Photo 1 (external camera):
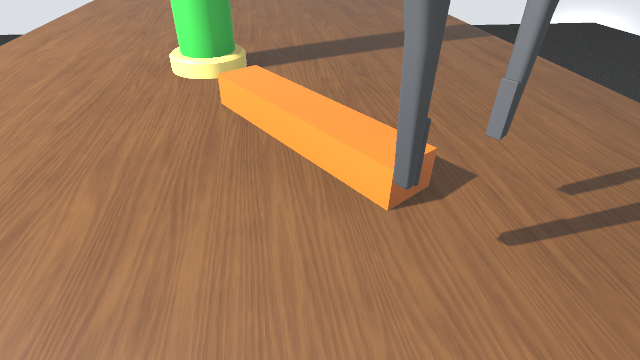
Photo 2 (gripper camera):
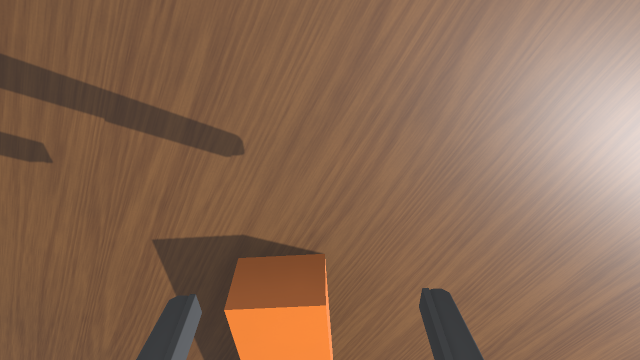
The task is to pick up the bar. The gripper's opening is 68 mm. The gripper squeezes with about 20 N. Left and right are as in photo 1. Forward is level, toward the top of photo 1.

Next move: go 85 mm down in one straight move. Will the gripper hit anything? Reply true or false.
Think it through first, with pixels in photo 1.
Path of the gripper's tip: [455, 157] to [425, 272]
Height above the table: 54 mm to -31 mm
After 54 mm, a finger hits the table at [389, 259].
Answer: true
